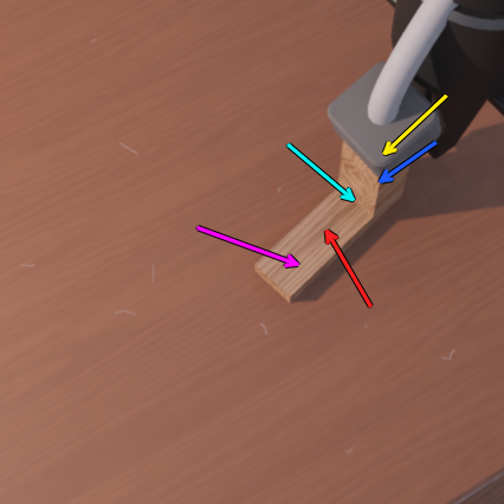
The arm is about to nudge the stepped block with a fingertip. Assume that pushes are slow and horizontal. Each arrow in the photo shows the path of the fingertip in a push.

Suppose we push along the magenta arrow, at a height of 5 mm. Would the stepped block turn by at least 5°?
Yes.
